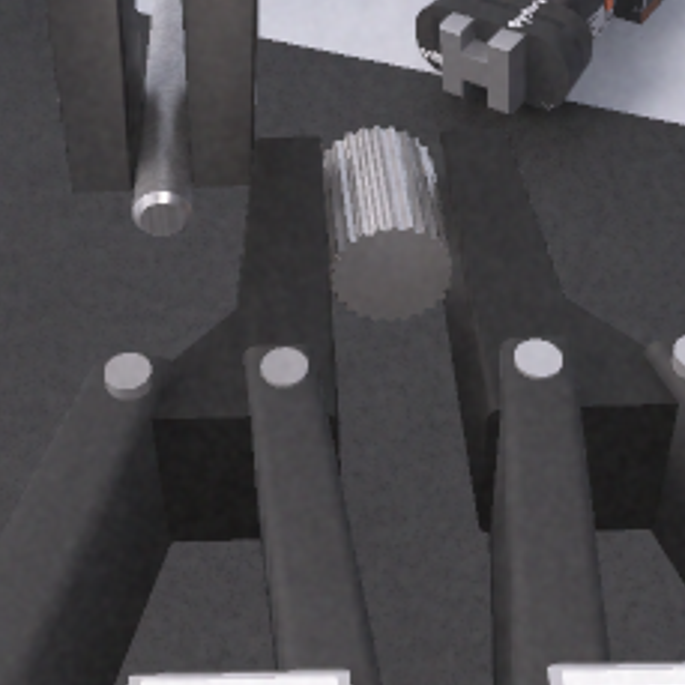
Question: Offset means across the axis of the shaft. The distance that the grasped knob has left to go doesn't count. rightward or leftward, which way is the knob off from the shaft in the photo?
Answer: rightward
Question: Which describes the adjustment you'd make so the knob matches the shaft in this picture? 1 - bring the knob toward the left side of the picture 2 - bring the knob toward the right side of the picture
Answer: 1
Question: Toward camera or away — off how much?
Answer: 7.3 mm toward the camera.
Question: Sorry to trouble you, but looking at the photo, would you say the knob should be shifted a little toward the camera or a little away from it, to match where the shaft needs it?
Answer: away
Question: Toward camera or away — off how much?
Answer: 7.3 mm toward the camera.
